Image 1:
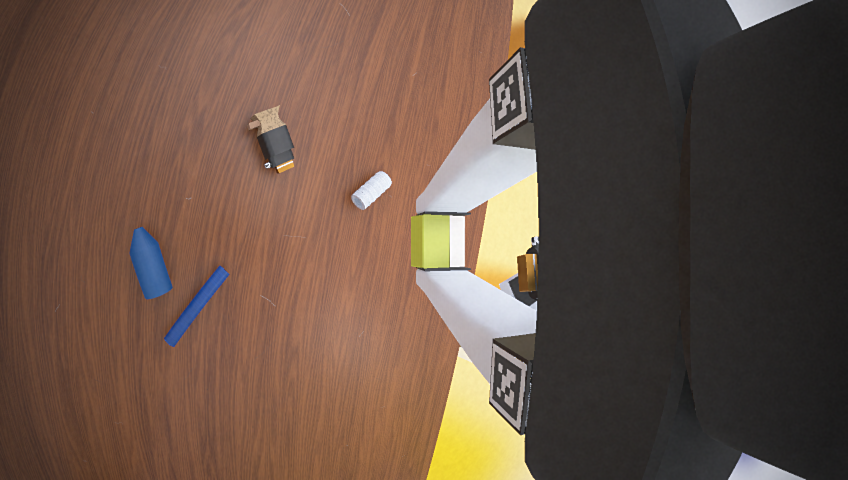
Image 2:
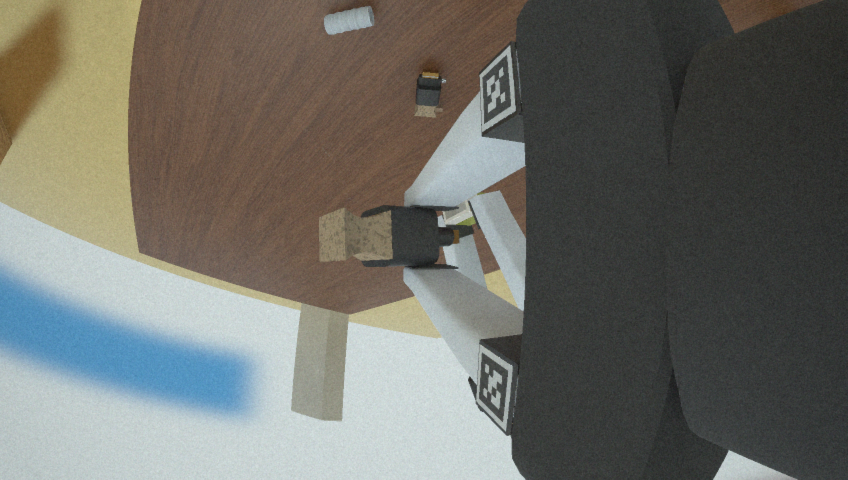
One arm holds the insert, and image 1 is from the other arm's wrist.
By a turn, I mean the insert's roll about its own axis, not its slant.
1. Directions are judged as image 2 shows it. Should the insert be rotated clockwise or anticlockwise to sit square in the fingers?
Clockwise
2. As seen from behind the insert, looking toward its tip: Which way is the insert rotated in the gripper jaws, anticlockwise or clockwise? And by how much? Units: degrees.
5° anticlockwise
